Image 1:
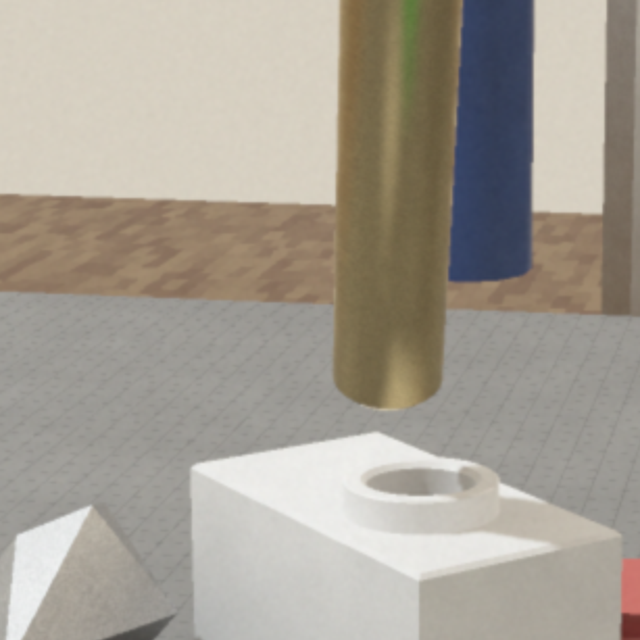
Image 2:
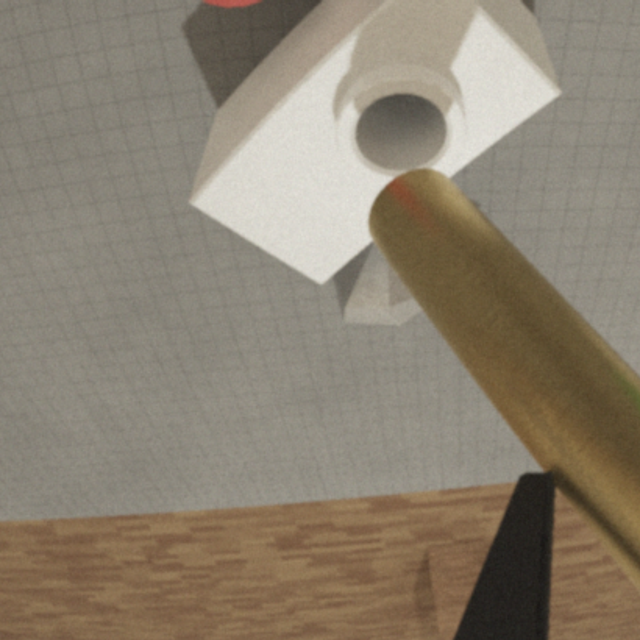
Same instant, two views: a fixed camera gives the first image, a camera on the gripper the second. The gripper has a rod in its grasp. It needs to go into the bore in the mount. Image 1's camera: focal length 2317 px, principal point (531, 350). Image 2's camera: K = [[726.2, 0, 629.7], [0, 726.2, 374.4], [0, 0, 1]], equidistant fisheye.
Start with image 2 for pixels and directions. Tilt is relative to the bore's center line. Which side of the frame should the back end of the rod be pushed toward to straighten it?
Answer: Left
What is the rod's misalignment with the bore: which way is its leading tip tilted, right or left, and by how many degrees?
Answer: Left, 22 degrees
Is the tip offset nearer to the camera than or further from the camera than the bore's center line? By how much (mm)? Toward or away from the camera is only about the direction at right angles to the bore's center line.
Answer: further, 6.2 mm
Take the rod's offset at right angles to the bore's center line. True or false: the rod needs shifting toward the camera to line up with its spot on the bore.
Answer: True
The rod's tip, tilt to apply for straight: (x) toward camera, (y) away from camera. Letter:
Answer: x
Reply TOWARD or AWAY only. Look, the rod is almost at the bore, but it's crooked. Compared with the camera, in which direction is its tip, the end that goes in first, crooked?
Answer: AWAY
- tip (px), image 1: (387, 382)
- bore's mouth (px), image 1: (421, 478)
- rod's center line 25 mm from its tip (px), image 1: (391, 274)
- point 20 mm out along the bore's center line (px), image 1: (421, 378)
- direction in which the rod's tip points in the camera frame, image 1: [-0.06, 0.81, 0.58]
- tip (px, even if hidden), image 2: (410, 208)
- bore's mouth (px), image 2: (401, 135)
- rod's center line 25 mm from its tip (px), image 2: (462, 271)
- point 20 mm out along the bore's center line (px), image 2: (402, 188)
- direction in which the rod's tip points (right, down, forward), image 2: [-0.60, -0.63, 0.50]
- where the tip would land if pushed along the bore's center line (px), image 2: (408, 157)
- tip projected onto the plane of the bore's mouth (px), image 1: (388, 479)
